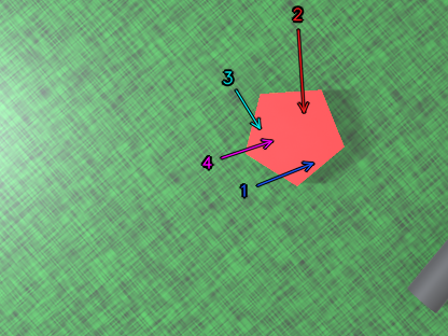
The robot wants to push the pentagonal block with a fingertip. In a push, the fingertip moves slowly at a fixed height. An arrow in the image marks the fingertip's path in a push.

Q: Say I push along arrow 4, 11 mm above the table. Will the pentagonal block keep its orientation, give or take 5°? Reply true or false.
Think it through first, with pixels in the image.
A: The push goes from (221, 158) to (271, 141).
In the image, it goes mostly right.
The center of mass is at (292, 133).
The push's line passes through the center of mass.
Pushing right, through the center of mass, slides it with almost no turn.
Answer: true
